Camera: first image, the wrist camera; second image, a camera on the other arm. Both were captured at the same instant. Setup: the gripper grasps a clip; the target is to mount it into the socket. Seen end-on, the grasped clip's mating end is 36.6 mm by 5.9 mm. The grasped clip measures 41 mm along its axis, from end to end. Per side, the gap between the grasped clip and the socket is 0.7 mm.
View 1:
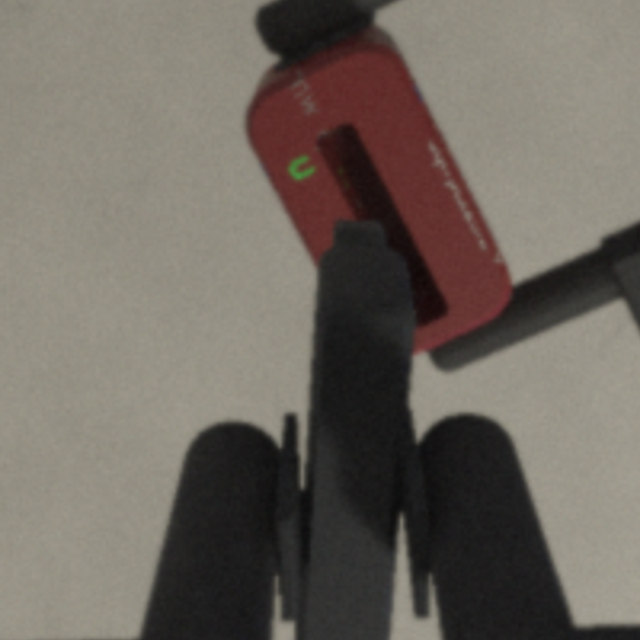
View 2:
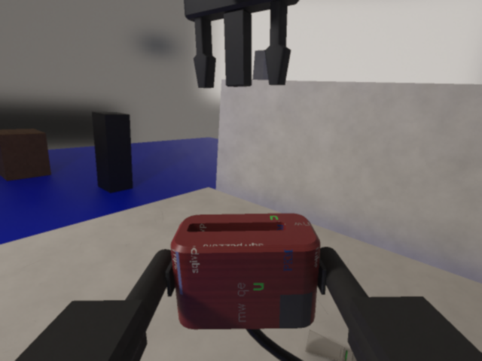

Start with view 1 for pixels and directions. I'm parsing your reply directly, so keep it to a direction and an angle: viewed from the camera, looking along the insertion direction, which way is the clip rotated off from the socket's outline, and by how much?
clockwise 31°
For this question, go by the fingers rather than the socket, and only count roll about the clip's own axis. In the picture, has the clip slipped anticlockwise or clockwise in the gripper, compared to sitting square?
clockwise
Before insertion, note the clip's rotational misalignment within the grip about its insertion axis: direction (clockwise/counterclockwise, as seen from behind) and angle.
Clockwise, 6°
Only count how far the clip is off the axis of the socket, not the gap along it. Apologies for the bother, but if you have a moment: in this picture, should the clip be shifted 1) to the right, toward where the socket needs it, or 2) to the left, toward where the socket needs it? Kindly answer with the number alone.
1
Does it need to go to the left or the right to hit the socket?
right
